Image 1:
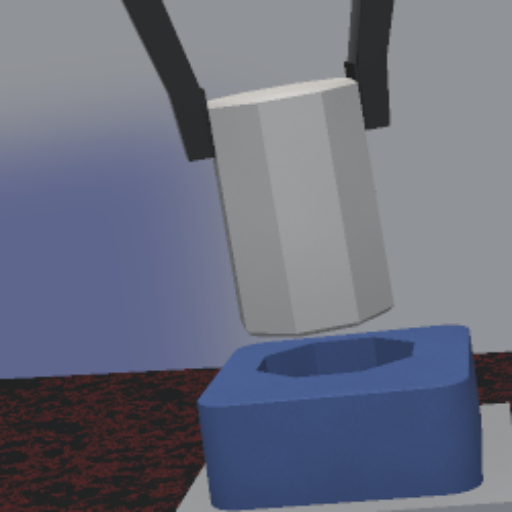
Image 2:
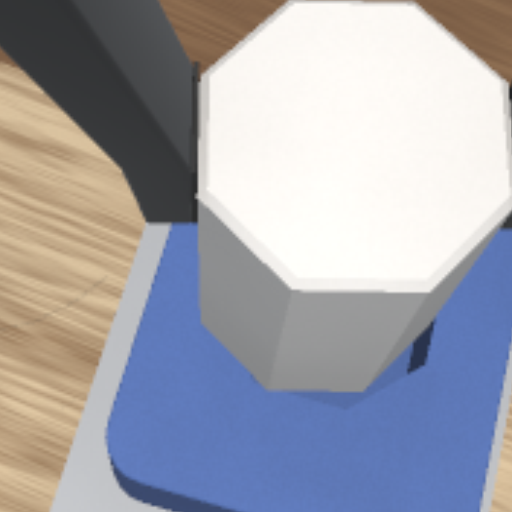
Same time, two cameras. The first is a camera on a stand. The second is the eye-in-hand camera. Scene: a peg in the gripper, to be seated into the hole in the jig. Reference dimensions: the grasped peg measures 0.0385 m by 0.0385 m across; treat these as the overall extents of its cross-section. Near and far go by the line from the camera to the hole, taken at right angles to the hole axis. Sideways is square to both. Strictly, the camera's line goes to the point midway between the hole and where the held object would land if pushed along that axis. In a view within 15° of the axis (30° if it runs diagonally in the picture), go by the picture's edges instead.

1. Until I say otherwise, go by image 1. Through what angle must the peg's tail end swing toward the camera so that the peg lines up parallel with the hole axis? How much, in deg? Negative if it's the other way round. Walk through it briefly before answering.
If it were straight, the peg would be seen about 80° from end-on
It's seen about 78° from end-on
Its tail end leans 80 - 78 = 2° toward the camera, so its leading end points away from the camera
So: -2

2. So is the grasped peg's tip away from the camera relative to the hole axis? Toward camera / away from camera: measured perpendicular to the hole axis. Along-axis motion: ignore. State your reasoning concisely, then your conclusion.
Image 1: leading end at [316, 317], hole at [336, 356]
Image 2: leading end at [313, 280], hole at [327, 290]
Let g be the gap along the axis, d the offset away from image 1's camera, and s the offset to the right in image 1
s ≈ -3.7 mm
In image 1 it looks 10.4 mm out along the axis: 0.98 g + 0.21 d = 10.4
In image 2 it looks 0.5 mm out along the axis: 0.34 g + 0.9 d + 0.26 s = 0.5
Solving: g = 11.2 mm, d = -2.6 mm
So: No
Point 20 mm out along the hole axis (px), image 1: [326, 281]
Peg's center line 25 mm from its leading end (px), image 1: [300, 223]
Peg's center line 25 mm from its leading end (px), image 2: [328, 232]
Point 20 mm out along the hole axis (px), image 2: [344, 252]
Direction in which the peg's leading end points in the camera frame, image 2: [-0.04, 0.35, 0.94]
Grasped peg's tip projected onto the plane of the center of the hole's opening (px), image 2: [305, 300]
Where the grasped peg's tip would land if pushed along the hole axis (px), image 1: [322, 360]

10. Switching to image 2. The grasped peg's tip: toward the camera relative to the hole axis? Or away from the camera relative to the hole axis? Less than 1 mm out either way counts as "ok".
Toward
